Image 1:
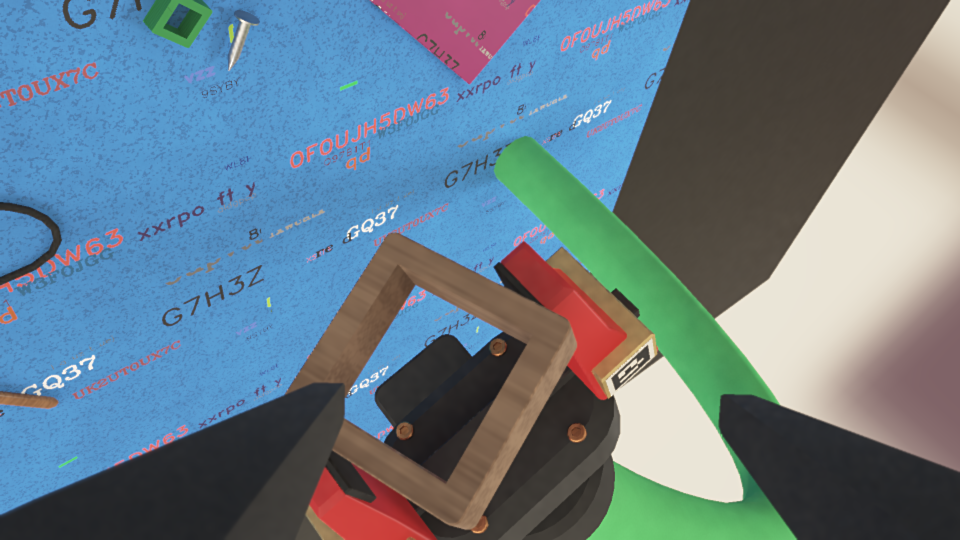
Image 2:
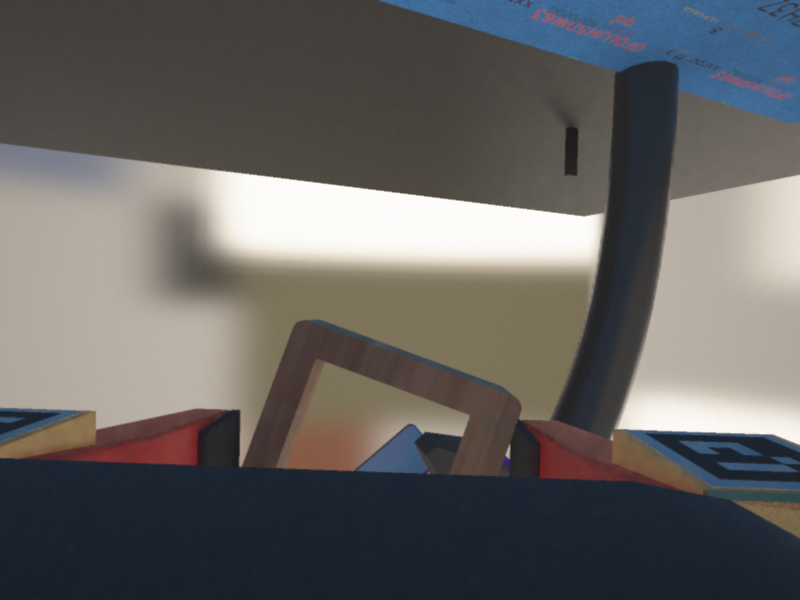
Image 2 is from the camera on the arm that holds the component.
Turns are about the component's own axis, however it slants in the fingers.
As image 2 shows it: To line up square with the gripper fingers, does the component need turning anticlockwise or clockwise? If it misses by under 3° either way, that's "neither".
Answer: Anticlockwise
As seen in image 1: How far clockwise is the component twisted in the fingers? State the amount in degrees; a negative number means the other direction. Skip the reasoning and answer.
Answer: -18.4
